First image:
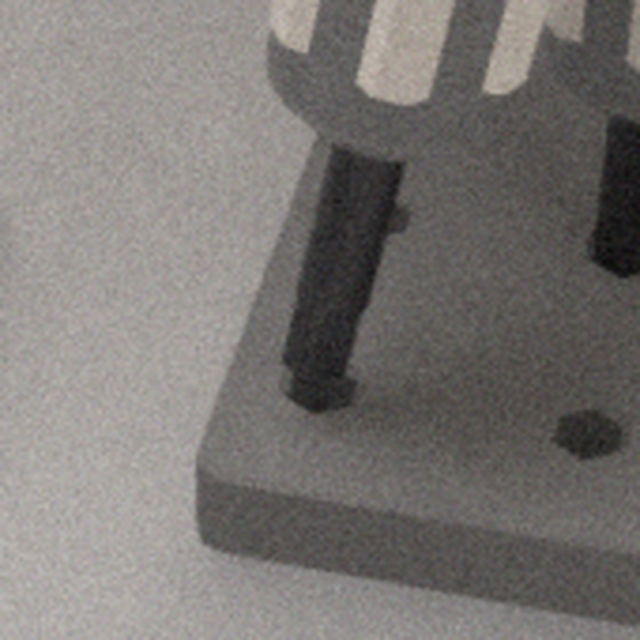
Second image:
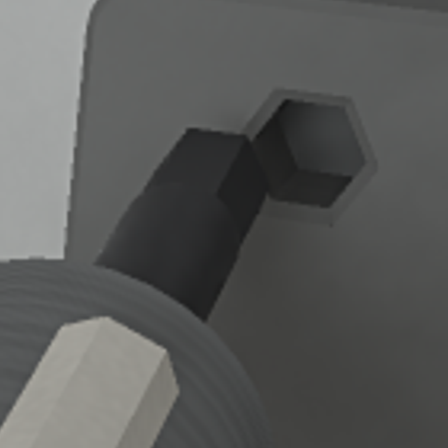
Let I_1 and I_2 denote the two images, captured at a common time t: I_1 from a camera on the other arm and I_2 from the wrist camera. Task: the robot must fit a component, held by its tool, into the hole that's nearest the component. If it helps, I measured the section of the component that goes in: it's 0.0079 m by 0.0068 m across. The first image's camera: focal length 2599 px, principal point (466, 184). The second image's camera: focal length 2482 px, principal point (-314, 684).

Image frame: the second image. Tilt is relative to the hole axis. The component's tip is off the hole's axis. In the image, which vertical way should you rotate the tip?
Down
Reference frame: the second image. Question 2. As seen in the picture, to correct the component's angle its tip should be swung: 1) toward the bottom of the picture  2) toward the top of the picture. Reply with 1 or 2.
1
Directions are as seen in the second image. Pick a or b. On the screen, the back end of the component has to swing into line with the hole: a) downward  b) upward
b
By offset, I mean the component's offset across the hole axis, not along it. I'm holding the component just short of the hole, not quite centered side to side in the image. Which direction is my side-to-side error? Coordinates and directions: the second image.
Leftward.
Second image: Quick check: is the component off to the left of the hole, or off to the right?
It's off to the left.
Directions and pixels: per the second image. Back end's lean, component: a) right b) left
a
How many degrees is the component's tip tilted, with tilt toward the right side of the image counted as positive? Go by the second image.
-2°
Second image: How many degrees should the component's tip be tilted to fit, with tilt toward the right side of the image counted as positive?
2°
